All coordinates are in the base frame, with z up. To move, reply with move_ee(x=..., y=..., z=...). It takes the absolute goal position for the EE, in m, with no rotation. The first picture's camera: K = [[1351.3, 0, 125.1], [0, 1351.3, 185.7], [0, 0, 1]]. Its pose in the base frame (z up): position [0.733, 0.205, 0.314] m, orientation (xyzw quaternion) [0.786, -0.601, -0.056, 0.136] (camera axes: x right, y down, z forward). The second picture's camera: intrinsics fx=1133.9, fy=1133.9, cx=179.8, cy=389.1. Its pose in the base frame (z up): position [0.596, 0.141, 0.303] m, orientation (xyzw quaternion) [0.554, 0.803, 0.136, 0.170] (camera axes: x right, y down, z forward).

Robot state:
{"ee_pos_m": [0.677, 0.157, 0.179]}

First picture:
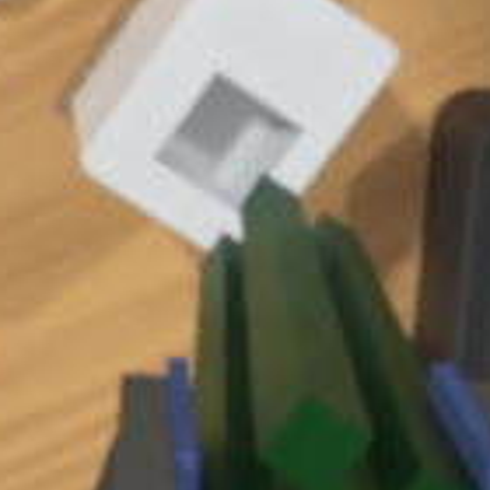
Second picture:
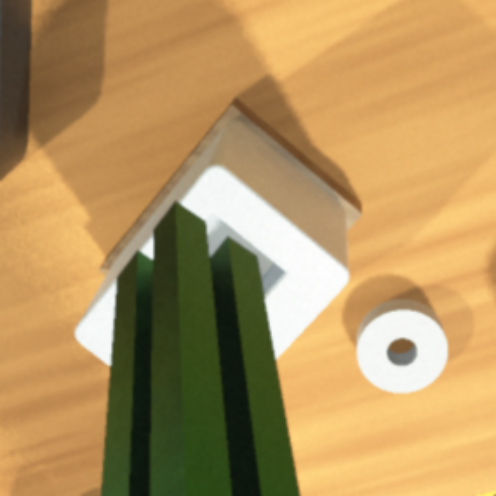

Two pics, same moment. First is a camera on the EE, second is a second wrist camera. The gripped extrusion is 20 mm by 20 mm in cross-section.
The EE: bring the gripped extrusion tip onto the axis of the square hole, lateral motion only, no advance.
move_ee(x=0.687, y=0.165, z=0.179)
